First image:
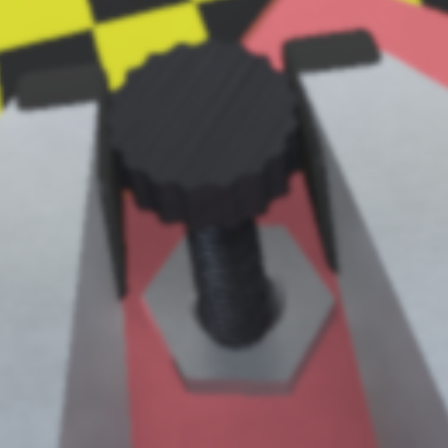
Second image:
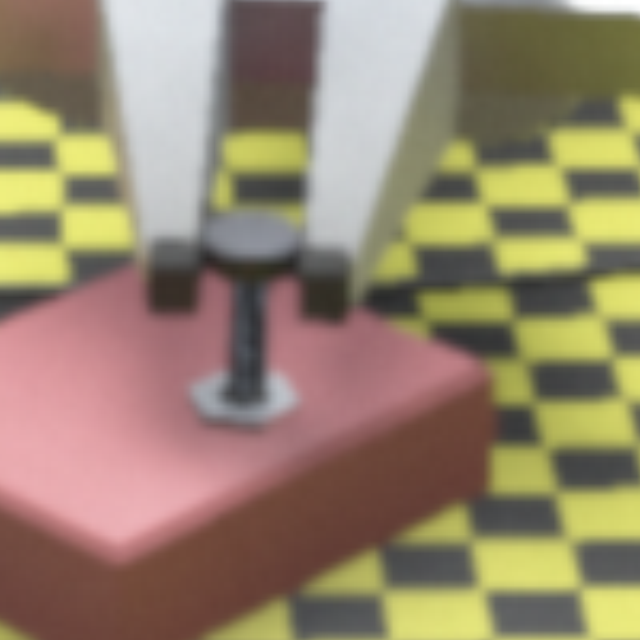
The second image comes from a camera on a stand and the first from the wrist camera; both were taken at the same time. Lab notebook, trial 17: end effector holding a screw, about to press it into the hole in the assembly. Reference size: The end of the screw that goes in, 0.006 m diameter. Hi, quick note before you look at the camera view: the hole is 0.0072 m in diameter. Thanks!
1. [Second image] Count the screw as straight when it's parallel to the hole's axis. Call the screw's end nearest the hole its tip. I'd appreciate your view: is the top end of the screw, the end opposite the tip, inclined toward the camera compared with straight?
Yes

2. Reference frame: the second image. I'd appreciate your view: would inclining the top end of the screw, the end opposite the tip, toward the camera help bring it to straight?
No

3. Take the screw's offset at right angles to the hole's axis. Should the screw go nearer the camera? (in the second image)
Yes

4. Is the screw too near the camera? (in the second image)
No

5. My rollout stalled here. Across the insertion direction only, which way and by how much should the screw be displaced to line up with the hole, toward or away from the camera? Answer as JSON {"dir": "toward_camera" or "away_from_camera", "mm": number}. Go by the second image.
{"dir": "toward_camera", "mm": 2.1}
